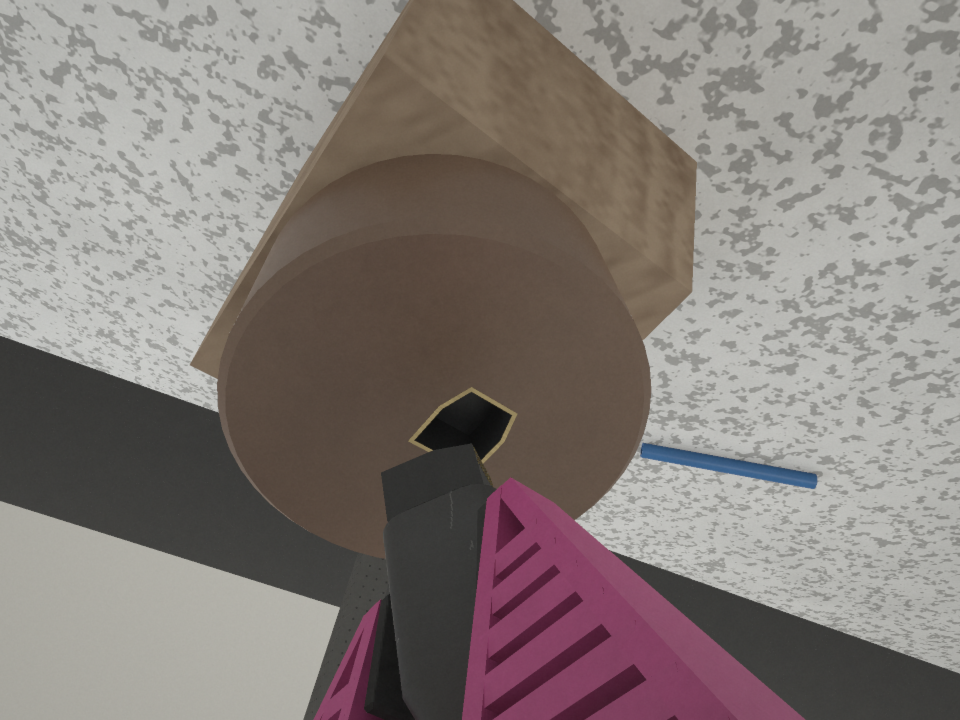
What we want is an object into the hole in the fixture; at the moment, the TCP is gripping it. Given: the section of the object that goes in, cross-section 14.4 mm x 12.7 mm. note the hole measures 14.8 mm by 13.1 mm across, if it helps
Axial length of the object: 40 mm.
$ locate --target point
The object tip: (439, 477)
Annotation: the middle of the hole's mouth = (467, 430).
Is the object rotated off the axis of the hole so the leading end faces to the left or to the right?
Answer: left

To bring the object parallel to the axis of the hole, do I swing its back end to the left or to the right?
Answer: left

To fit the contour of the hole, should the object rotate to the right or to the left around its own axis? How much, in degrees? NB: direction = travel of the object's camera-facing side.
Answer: left, 32 degrees

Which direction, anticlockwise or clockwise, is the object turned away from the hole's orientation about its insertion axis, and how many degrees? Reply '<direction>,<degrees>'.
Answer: clockwise,32

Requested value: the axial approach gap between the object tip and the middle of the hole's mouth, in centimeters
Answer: 1.6 cm

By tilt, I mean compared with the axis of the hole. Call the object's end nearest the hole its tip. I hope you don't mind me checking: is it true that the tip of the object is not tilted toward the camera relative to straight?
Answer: No

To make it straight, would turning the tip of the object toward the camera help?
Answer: No

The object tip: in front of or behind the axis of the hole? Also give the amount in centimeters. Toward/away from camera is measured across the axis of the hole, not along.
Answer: in front, 0.3 cm

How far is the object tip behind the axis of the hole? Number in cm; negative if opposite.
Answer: -0.3

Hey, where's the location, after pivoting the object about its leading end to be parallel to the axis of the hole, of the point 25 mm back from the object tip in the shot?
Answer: (440, 616)

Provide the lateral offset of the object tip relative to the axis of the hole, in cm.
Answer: 0.6 cm
